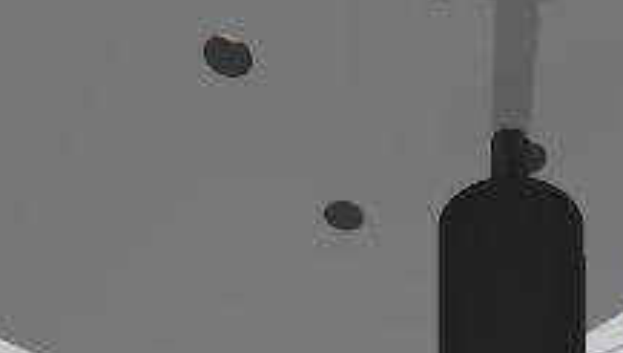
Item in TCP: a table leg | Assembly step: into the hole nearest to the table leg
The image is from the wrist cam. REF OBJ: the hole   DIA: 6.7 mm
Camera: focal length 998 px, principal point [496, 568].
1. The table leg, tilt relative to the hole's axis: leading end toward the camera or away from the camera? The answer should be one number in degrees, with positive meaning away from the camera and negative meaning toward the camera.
1

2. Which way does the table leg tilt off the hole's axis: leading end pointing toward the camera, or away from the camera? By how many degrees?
Away, 1 deg

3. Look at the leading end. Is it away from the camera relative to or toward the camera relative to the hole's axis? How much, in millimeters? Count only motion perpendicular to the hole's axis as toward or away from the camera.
Toward, 3.6 mm

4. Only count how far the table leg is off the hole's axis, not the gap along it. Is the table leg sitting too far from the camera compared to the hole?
No
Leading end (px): [509, 142]
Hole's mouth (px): [525, 158]
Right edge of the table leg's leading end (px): [528, 142]
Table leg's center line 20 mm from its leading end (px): [510, 243]
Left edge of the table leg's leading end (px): [490, 143]
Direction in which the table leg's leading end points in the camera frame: [0.00, -0.90, 0.43]
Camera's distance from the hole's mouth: 16.6 cm
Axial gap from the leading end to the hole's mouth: 0.6 mm
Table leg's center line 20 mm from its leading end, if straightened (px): [510, 245]
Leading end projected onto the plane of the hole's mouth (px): [509, 139]
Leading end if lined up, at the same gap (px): [525, 161]
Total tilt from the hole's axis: 1 deg
